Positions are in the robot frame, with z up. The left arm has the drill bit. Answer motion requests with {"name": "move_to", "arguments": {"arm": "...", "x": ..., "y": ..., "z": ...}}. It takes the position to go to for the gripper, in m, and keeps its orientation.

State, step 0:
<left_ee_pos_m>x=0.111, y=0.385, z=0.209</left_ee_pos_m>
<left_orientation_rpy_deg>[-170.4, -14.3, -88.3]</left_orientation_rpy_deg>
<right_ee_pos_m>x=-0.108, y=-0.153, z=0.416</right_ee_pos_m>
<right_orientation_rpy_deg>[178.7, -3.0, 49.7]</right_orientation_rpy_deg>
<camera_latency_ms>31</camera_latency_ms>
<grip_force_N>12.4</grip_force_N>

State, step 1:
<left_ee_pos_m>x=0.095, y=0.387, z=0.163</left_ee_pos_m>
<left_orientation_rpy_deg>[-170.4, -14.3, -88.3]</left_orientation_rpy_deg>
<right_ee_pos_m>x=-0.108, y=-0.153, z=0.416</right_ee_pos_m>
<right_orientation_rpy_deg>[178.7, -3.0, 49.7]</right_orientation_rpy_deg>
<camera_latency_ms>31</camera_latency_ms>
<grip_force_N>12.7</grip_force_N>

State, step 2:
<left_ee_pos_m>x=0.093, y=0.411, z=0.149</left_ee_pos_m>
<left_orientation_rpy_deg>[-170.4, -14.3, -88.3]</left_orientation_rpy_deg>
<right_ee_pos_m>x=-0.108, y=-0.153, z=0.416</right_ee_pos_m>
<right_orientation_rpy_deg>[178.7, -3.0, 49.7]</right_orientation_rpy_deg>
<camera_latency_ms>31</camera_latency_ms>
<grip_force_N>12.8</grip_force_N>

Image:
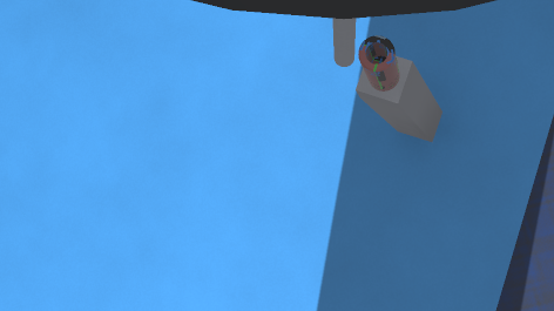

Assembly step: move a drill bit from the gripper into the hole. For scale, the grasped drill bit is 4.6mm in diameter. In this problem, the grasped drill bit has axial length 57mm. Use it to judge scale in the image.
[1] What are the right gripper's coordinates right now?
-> x=-0.108, y=-0.153, z=0.416
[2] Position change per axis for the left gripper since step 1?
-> x=-0.002, y=0.024, z=-0.014
